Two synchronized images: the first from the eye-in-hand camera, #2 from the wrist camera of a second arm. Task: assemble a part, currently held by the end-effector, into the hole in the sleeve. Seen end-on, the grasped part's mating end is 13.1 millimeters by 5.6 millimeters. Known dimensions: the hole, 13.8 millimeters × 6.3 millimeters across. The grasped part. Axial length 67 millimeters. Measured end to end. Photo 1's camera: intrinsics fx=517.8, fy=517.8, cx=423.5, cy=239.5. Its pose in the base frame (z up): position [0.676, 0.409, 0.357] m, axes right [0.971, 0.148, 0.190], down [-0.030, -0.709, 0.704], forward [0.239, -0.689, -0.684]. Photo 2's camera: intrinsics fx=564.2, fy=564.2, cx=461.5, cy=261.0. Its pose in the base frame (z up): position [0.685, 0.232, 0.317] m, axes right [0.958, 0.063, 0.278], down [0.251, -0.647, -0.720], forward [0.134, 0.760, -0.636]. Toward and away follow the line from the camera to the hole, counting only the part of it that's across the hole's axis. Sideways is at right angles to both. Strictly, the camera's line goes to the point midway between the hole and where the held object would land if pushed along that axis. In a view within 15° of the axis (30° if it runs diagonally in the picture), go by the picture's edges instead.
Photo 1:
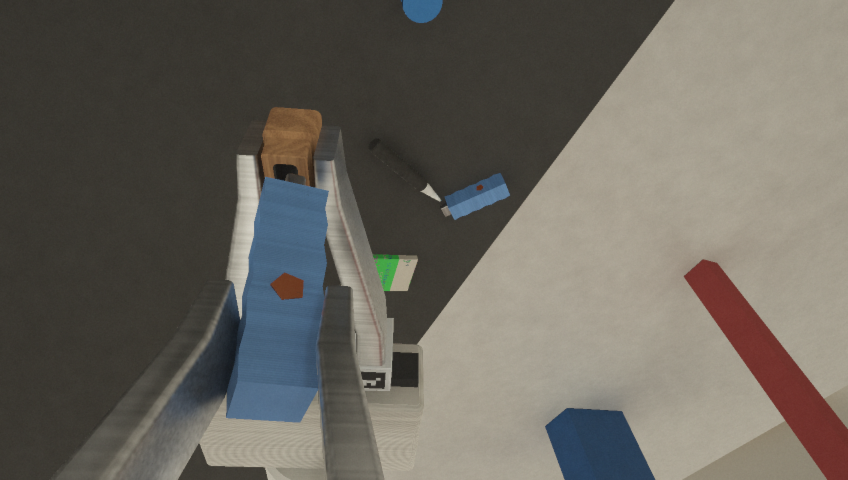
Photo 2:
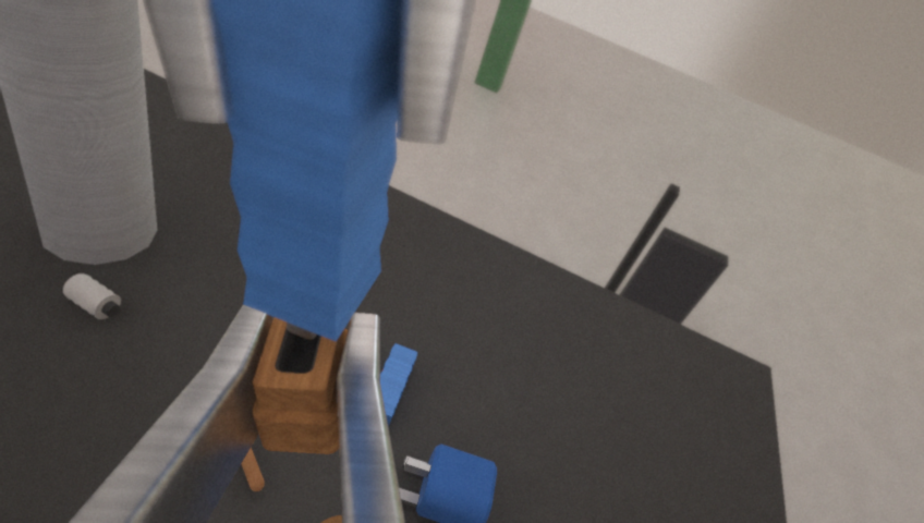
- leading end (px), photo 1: [292, 189]
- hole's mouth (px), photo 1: [287, 182]
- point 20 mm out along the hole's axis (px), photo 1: [275, 229]
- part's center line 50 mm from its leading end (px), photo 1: [278, 333]
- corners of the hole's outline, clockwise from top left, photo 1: [274, 164], [295, 166], [299, 199], [279, 198]
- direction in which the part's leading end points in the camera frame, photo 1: [-0.10, -0.74, 0.66]
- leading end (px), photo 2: [315, 312]
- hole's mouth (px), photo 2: [301, 341]
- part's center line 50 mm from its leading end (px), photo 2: [321, 73]
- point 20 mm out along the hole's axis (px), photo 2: [289, 270]
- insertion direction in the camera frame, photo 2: [-0.10, 0.71, 0.70]
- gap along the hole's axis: 5.9 mm
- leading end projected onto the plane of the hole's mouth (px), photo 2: [317, 331]
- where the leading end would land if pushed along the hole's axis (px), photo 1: [295, 176]

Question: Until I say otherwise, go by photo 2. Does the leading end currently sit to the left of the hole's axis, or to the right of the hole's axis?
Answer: right

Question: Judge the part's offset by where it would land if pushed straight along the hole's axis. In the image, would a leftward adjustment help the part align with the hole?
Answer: Yes

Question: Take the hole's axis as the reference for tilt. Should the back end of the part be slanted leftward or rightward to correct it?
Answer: It should be slanted leftward.

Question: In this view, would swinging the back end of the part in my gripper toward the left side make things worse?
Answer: No

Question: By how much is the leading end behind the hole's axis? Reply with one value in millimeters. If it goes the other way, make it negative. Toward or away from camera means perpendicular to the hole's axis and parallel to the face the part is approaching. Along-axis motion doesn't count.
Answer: +1.8

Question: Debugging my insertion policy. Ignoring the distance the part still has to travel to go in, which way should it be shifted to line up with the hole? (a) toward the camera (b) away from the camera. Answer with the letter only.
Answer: a

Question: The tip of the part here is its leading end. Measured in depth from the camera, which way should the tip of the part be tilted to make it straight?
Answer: Toward the camera

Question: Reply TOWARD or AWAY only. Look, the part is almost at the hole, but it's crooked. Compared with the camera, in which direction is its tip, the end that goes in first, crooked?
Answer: AWAY

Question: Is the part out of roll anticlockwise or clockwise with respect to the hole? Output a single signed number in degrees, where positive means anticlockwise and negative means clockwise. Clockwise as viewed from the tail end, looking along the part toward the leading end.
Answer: -17

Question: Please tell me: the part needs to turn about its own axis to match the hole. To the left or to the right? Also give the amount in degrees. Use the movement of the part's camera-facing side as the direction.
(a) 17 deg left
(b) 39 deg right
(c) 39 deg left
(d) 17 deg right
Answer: d

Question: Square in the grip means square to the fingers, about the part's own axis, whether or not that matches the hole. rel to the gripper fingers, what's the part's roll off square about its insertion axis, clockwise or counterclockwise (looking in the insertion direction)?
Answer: clockwise

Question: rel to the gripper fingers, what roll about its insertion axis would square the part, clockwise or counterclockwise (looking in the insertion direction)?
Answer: counterclockwise

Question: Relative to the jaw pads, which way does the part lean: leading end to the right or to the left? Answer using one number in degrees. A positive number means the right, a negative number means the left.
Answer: -6
